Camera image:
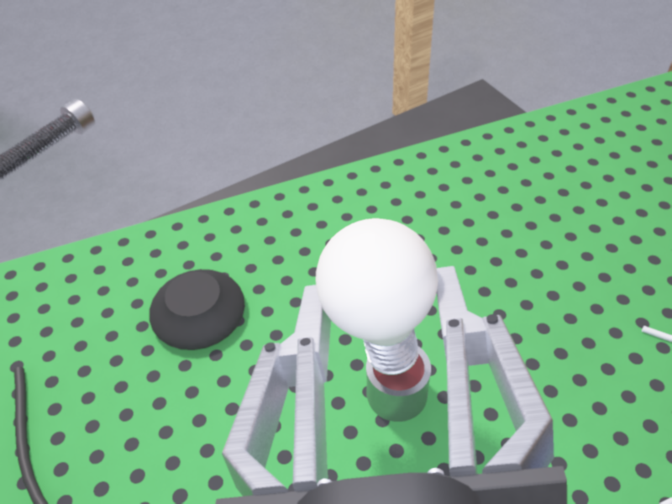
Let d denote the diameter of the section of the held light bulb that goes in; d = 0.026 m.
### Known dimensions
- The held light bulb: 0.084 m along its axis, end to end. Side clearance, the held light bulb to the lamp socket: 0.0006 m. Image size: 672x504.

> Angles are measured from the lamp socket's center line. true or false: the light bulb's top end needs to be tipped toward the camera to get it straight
true
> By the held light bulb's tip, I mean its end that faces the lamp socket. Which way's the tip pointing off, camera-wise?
Toward the camera.
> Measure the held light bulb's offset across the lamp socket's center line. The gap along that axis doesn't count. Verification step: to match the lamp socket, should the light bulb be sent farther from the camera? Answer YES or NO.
YES
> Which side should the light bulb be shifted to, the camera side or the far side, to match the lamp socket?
The far side, 1.3 mm.
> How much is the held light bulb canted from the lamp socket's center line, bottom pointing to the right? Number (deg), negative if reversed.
+9
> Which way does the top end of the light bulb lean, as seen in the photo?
Left
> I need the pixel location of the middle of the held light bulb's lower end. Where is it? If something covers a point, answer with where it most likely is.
(393, 354)
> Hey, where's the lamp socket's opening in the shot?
(398, 367)
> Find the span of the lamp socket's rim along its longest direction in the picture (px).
52 px
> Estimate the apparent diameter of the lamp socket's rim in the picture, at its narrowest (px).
45 px
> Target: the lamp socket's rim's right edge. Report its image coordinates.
(424, 368)
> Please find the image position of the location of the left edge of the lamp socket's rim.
(372, 365)
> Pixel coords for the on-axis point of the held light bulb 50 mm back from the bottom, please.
(379, 290)
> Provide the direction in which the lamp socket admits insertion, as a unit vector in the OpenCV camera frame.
[0.04, 0.65, 0.76]
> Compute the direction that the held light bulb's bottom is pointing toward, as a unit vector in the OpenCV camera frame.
[0.19, 0.68, 0.71]
